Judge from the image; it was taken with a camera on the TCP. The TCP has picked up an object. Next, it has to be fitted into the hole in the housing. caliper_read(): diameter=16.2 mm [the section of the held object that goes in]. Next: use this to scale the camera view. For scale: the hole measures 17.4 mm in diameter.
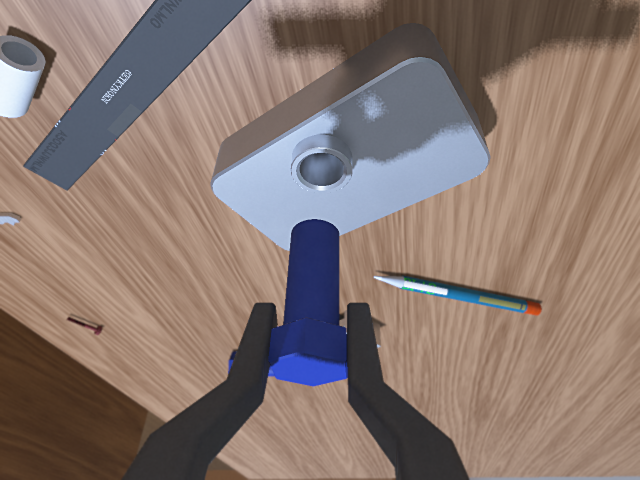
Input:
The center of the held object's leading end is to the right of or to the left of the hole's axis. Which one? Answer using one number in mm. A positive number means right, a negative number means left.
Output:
-1.3
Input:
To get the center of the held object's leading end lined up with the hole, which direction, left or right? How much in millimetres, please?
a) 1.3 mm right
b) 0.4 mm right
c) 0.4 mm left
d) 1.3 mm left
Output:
a
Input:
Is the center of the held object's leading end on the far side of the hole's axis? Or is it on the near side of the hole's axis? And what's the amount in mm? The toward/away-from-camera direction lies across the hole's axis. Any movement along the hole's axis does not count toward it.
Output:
3.9 mm to the near side
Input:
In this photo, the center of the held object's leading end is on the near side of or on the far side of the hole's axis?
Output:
near side
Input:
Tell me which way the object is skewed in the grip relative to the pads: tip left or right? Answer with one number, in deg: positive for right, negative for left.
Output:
0.0
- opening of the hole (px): (321, 172)
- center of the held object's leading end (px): (315, 235)
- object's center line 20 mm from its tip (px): (313, 285)
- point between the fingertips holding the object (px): (311, 315)
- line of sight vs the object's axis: 50.7°
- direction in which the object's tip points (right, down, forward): [0.03, -0.78, 0.63]
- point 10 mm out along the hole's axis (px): (320, 190)
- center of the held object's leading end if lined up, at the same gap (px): (318, 242)
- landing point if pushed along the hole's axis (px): (318, 164)
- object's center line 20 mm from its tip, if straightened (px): (313, 285)
